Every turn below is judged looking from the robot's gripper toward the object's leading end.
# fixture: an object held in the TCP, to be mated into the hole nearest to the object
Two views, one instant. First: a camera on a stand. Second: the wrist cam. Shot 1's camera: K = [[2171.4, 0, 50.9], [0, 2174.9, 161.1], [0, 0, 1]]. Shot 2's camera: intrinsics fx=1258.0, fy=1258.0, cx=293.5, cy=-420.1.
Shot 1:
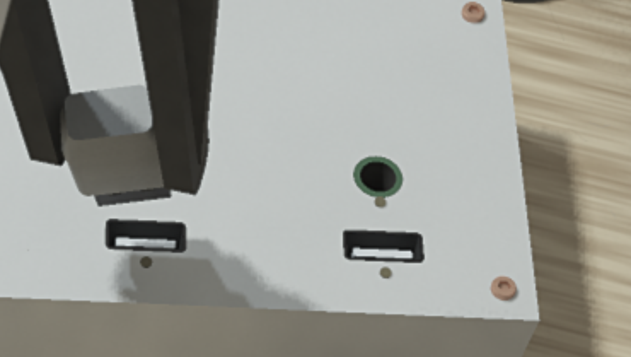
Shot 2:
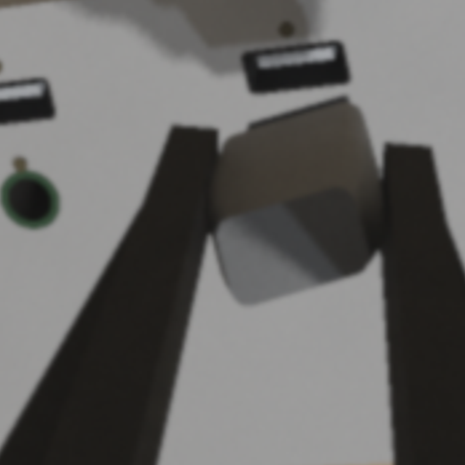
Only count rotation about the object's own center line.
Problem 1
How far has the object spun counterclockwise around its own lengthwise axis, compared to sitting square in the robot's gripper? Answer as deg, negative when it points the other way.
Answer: 20
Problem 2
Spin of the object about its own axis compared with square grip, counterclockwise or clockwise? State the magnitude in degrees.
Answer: counterclockwise, 20°
